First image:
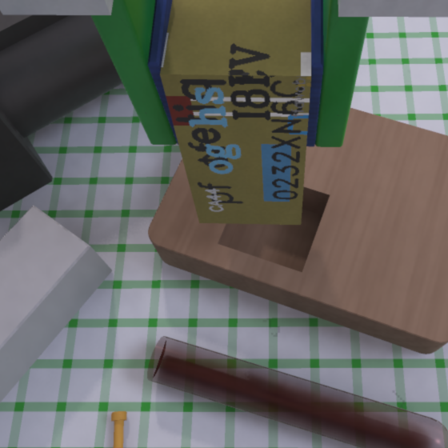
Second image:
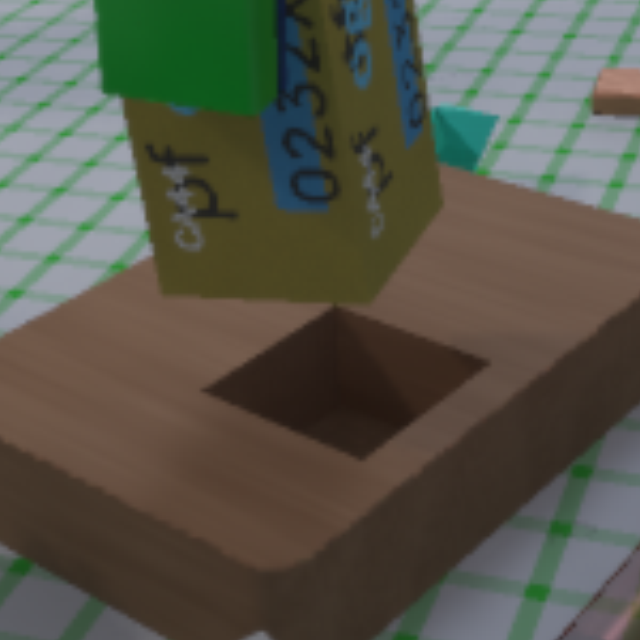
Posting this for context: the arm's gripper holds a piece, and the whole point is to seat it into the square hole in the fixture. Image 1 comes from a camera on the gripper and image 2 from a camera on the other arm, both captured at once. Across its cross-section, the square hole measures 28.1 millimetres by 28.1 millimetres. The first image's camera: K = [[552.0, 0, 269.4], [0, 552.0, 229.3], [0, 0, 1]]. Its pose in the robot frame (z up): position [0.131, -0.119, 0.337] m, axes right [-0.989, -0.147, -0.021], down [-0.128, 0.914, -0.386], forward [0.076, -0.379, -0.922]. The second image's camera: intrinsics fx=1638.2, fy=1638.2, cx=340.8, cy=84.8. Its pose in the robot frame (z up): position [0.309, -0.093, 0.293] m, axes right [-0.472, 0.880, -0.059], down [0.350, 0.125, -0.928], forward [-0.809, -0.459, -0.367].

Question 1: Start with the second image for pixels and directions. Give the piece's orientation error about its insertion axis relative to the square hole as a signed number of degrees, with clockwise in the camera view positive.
-18°
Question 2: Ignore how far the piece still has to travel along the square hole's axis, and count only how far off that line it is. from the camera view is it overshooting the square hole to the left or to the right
to the left
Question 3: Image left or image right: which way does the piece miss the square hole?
Image left
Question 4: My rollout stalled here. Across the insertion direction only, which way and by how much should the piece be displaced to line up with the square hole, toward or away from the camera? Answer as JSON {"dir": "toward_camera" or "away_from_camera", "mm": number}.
{"dir": "away_from_camera", "mm": 5}
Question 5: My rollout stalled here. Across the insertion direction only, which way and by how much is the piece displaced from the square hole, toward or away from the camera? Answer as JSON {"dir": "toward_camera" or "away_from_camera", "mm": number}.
{"dir": "toward_camera", "mm": 5}
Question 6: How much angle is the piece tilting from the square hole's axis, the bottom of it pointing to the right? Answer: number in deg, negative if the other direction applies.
+5
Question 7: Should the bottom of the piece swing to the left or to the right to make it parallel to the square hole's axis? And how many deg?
left, 5°
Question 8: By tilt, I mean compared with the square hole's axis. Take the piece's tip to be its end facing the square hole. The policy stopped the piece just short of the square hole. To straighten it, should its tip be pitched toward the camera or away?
Its tip should be pitched away from the camera.
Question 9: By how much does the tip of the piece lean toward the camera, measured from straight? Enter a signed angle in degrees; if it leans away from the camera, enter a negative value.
2°
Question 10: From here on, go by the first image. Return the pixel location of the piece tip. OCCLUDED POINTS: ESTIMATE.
(252, 181)
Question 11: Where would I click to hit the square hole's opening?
(274, 218)
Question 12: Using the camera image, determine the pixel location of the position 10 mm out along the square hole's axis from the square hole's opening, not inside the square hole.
(274, 205)
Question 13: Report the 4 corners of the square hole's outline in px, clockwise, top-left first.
(249, 169), (330, 195), (302, 272), (217, 243)
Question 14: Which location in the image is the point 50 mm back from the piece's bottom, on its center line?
(241, 46)
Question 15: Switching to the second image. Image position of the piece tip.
(306, 249)
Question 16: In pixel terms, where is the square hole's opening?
(347, 376)
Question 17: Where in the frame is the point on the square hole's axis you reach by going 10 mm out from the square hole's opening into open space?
(343, 311)
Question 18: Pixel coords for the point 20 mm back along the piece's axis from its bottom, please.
(281, 103)
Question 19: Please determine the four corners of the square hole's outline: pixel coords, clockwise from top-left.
(200, 391), (334, 305), (492, 362), (362, 460)
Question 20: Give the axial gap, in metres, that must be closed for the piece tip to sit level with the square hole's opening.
0.022 m
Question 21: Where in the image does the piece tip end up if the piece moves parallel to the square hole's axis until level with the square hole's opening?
(318, 398)
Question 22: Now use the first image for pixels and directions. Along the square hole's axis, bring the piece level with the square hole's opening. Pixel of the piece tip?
(255, 213)
